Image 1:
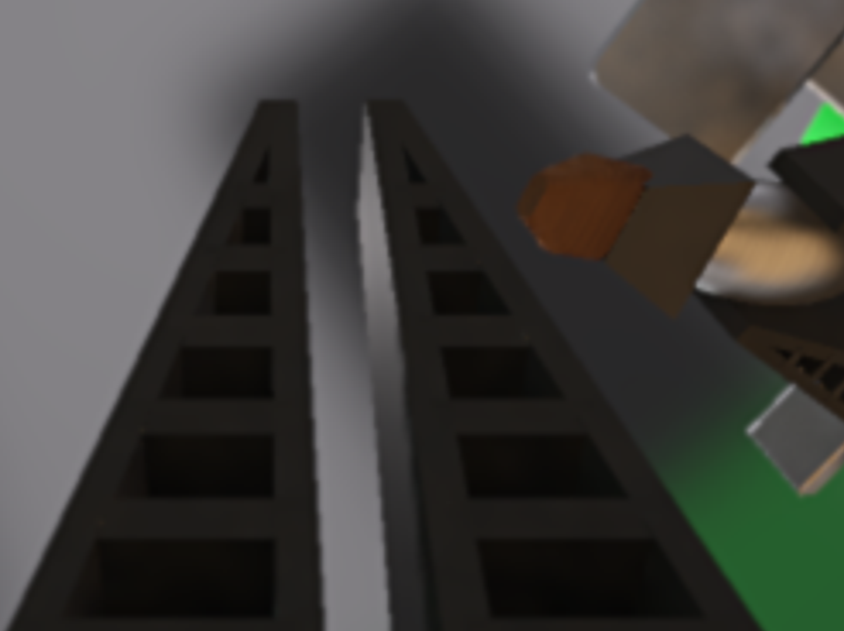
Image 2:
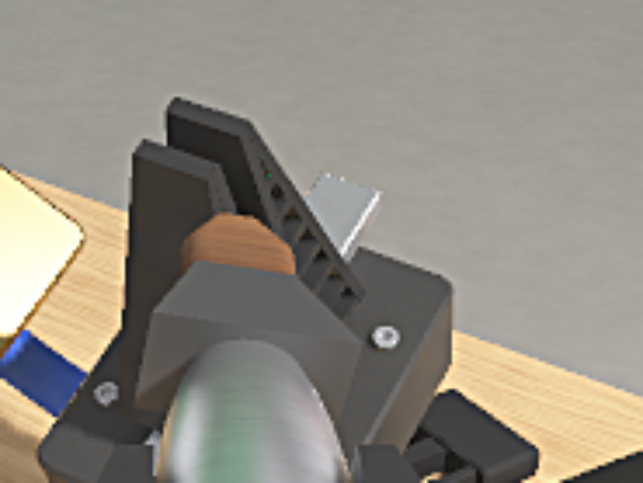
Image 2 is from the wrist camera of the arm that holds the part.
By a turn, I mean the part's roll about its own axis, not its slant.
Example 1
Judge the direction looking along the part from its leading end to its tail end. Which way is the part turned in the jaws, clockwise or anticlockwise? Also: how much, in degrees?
10° anticlockwise
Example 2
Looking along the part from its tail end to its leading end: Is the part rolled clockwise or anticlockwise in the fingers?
Clockwise
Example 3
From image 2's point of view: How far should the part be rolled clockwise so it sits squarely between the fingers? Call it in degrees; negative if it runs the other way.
-10
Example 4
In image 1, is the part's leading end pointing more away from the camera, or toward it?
Toward
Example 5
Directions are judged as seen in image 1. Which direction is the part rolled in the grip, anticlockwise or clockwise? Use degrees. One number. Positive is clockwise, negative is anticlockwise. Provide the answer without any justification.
-10
